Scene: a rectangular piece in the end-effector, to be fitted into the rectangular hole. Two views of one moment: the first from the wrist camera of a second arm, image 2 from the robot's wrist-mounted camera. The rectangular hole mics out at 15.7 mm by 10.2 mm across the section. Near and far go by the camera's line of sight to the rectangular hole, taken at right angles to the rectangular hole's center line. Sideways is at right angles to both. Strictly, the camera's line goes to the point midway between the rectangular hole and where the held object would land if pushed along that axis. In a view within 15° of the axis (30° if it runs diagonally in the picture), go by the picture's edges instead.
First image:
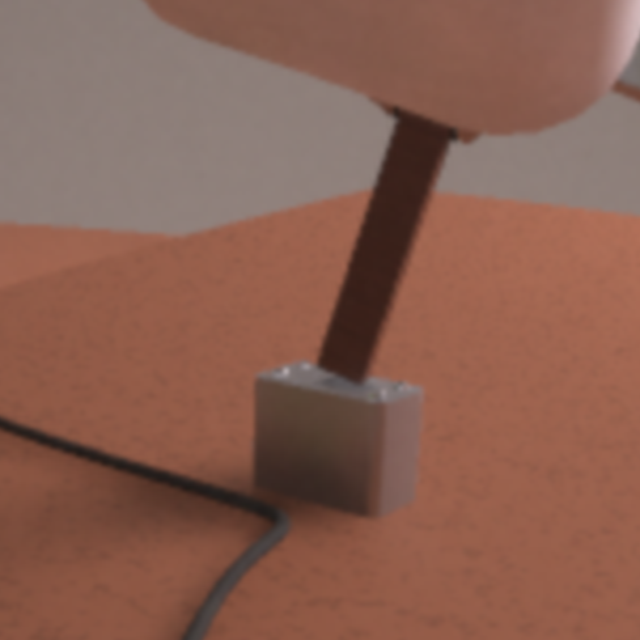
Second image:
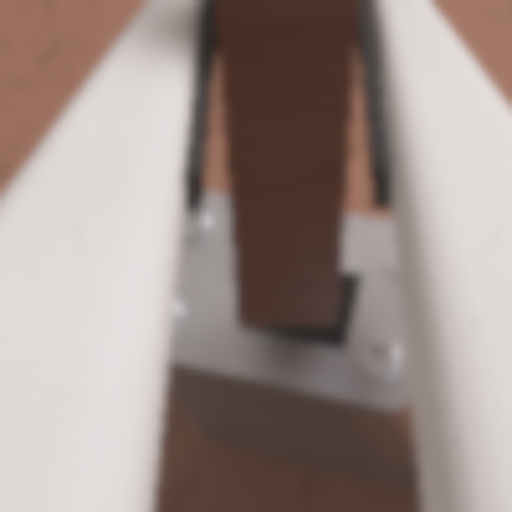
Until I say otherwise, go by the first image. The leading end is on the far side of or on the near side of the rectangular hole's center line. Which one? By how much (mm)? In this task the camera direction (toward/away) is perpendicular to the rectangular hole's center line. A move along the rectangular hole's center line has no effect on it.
0.0 mm

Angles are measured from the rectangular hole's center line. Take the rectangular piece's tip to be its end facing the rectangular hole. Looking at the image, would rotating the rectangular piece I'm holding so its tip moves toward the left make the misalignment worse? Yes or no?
Yes

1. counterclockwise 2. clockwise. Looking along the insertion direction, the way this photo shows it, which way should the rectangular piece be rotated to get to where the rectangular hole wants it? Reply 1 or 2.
2

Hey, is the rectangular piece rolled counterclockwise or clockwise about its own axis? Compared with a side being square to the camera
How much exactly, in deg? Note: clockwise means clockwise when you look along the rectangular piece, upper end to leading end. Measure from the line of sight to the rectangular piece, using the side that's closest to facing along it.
Can't tell exactly from this view: somewhere between 45° clockwise and 5° clockwise. I'd look again from closer, or from another side.

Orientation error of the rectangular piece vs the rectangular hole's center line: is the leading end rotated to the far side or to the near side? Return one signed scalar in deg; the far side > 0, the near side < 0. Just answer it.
9
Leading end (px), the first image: (342, 372)
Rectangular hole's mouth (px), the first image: (346, 384)
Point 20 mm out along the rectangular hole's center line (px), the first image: (350, 313)
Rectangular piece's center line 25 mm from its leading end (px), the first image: (369, 290)
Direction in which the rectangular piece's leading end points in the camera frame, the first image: [-0.30, 0.81, 0.51]
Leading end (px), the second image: (287, 293)
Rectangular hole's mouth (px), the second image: (302, 301)
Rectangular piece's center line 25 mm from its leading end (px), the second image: (287, 217)
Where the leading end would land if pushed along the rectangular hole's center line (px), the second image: (294, 305)
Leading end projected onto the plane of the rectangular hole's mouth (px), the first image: (341, 384)

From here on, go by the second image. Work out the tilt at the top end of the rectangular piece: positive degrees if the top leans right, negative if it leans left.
+11°

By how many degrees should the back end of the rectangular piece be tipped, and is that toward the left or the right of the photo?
11°, toward the left.
